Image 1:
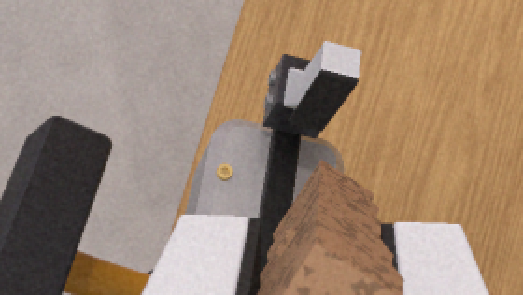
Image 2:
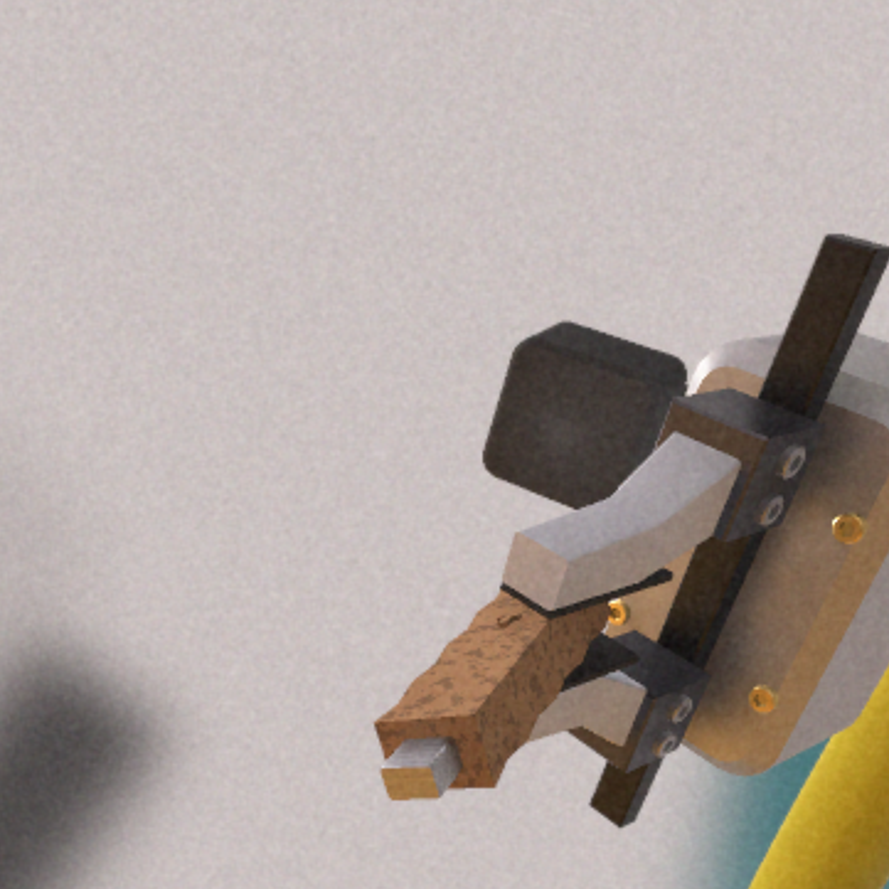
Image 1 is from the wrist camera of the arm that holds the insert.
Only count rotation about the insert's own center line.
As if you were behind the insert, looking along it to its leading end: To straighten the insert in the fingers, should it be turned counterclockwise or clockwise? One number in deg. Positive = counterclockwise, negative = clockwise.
31

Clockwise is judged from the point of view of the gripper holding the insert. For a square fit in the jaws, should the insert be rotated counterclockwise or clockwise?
Counterclockwise

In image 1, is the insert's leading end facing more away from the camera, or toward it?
Away
